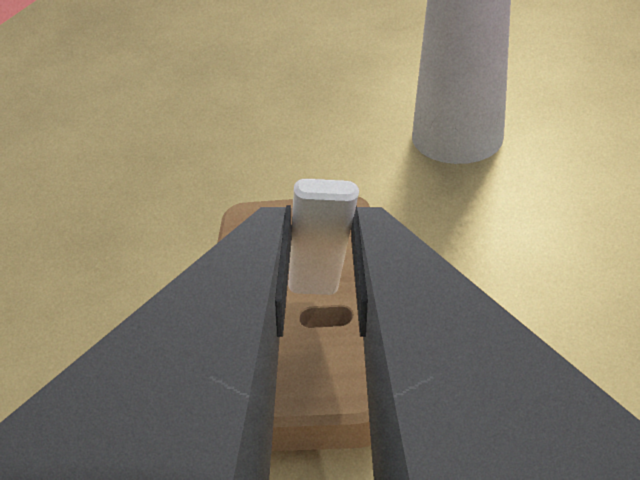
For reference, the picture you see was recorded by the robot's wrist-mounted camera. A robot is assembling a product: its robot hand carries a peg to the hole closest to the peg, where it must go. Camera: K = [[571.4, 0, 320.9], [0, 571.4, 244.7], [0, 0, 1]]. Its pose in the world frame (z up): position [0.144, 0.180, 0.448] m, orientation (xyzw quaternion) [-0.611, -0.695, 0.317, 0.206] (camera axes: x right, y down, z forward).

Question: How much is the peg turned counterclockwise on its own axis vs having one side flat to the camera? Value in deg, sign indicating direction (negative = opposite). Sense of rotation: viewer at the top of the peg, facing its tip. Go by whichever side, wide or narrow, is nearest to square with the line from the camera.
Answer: 6

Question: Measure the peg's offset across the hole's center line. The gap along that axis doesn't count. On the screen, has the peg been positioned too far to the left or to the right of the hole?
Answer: It has been positioned too far to the left.

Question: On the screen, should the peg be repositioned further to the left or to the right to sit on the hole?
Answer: It should be repositioned further to the right.

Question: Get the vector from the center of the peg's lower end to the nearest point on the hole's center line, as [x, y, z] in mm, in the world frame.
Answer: [0.2, 1.9, 0.0]

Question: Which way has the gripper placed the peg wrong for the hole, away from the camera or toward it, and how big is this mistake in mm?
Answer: Away from the camera, 0.8 mm.

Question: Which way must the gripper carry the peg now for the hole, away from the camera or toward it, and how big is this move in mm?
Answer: Toward the camera, 0.8 mm.

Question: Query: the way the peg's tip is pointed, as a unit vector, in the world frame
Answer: [-0.19, -0.21, -0.96]

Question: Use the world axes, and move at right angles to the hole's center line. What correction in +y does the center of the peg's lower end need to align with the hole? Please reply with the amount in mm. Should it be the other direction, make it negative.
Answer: 1.9

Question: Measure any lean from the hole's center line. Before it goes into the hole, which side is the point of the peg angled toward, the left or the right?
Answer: It's angled toward the left.

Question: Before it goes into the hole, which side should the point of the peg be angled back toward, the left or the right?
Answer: It should be angled back toward the right.

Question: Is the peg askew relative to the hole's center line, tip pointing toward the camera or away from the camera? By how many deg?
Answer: 14 degrees away

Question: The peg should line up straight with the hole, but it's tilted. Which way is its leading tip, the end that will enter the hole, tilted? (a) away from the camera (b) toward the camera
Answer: a

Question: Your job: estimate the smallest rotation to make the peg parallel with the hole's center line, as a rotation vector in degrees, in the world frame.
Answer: [12, -11, 0]

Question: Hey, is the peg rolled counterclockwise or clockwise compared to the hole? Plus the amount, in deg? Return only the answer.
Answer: 0 degrees

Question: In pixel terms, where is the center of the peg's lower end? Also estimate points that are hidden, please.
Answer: (313, 287)

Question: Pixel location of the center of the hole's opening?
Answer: (325, 316)

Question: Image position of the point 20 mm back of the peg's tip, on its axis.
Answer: (319, 240)

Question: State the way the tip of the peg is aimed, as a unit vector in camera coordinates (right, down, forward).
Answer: [-0.07, 0.52, 0.85]

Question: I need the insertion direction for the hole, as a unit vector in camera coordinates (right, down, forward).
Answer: [0.10, 0.69, 0.71]

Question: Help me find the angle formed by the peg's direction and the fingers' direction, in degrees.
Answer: 62

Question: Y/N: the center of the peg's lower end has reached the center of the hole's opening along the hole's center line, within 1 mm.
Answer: No

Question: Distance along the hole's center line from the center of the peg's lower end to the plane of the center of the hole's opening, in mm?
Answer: 10.3 mm

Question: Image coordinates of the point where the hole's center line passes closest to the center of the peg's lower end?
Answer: (321, 288)

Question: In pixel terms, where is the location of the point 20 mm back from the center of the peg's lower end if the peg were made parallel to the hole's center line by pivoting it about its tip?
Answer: (302, 223)

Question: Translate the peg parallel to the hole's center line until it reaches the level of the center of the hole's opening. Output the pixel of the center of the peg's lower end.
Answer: (318, 314)
